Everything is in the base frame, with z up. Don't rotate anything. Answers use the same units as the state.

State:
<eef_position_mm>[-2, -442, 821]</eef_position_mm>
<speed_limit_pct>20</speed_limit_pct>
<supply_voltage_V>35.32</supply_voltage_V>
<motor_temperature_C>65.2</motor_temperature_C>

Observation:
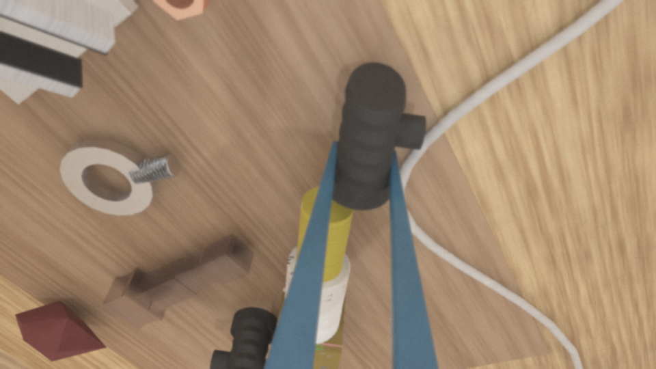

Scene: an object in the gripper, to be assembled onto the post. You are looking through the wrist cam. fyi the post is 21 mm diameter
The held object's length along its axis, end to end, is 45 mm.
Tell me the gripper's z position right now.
821
